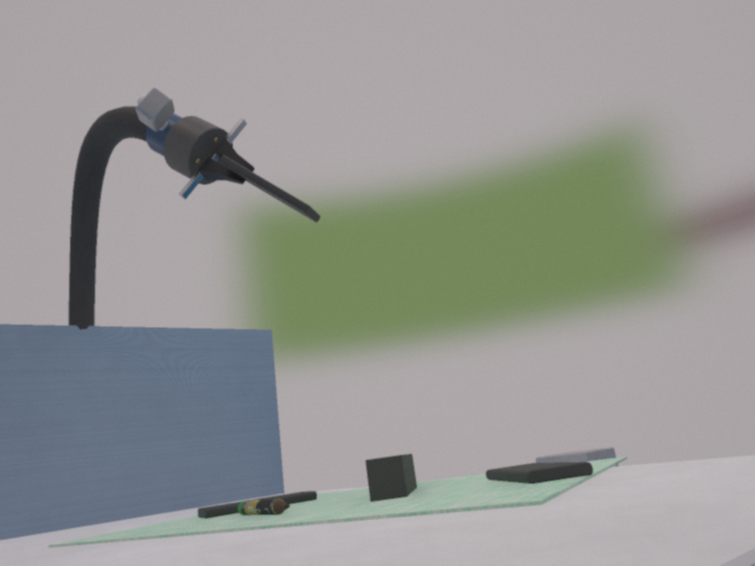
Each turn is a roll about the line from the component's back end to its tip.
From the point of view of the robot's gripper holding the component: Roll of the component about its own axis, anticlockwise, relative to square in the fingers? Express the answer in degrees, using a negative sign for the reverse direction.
-12.1
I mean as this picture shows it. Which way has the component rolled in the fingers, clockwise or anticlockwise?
anticlockwise
